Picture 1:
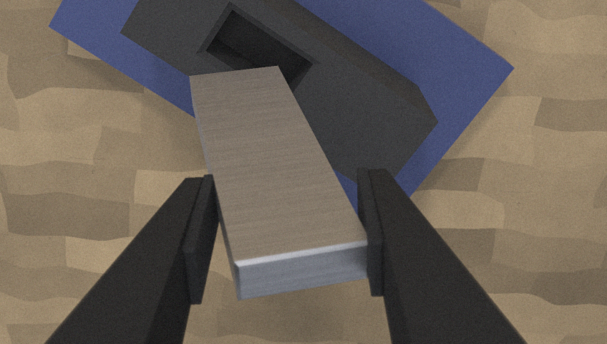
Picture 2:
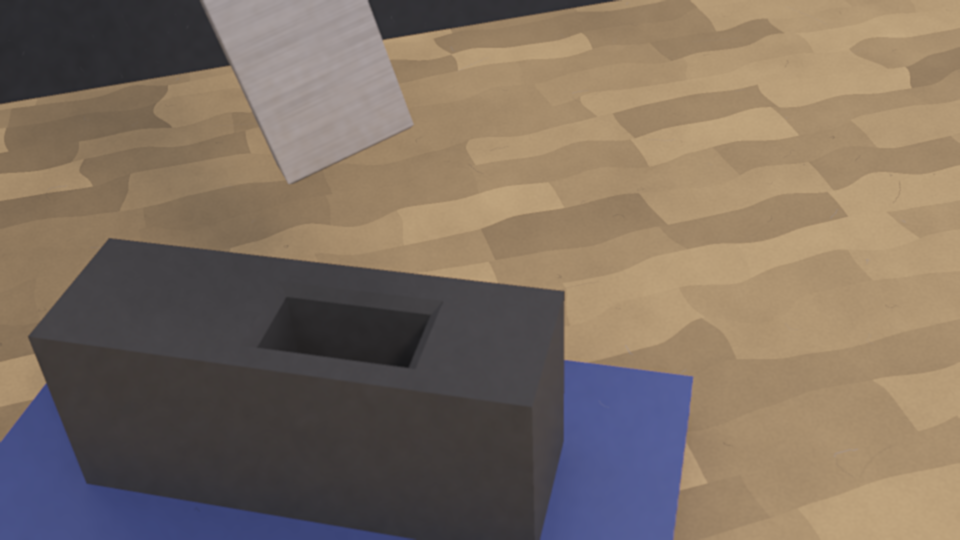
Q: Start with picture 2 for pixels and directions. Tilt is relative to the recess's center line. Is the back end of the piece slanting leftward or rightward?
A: It slants leftward.
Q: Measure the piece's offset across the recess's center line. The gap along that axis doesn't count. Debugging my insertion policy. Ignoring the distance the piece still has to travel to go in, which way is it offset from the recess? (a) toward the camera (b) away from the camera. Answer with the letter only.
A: a
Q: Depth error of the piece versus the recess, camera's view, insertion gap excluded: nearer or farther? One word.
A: nearer
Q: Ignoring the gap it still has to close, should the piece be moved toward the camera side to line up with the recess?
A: No
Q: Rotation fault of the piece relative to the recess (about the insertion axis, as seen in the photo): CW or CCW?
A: CCW
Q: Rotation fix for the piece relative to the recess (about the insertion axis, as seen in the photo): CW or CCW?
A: CW
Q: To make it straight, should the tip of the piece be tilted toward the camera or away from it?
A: The tip should be tilted 5° away from the camera.
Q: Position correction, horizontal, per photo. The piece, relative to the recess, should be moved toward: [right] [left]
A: Left
